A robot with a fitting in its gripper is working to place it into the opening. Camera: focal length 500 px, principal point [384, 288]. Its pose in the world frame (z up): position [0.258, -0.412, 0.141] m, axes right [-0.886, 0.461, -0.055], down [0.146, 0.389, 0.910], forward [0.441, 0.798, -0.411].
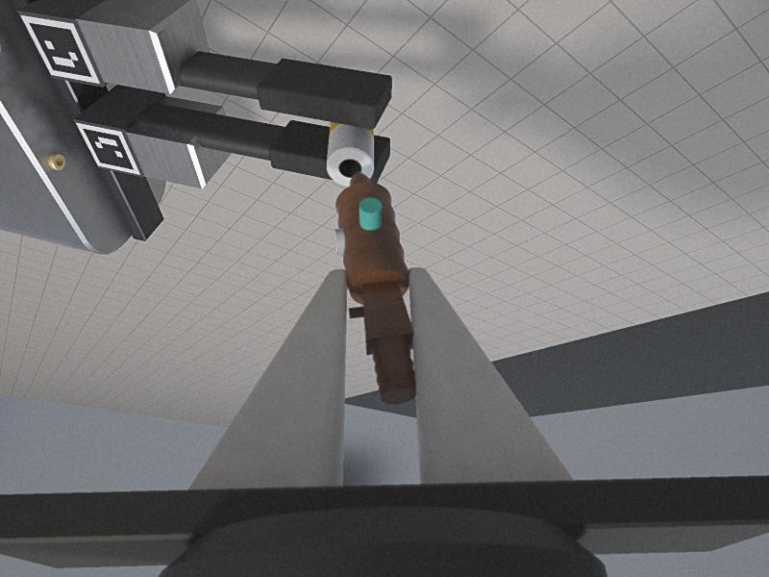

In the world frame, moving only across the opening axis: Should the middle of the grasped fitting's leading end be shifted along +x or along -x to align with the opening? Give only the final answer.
+x

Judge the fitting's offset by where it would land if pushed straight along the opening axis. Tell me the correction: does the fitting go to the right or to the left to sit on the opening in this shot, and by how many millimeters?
To the left, 2 millimeters

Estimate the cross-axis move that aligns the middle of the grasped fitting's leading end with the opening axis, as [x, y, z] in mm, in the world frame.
[1.8, -1.0, 0.1]

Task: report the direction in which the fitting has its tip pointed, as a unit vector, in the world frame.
[0.28, 0.09, -0.96]

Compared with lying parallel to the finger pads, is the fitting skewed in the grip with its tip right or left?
left

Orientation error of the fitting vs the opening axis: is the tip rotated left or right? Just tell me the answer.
left

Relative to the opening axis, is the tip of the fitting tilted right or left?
left

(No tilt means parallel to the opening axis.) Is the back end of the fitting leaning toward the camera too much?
No

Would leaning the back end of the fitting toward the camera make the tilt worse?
No

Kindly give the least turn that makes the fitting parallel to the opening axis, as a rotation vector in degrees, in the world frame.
[6, 5, 2]

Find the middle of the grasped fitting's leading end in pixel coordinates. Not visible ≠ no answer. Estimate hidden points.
[358, 176]

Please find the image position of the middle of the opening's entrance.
[350, 168]

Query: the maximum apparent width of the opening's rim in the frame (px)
23

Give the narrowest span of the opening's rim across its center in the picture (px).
19

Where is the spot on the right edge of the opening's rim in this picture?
[361, 169]

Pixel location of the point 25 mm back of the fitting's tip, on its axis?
[373, 254]

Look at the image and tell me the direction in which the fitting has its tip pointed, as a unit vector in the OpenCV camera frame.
[-0.15, -0.79, 0.59]

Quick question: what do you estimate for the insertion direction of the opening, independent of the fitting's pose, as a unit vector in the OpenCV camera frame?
[-0.02, -0.77, 0.64]

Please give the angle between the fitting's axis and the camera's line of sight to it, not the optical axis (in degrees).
41

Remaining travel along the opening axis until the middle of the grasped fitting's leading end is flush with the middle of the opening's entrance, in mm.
3 mm

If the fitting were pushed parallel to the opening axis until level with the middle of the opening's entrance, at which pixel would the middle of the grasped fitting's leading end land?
[358, 168]
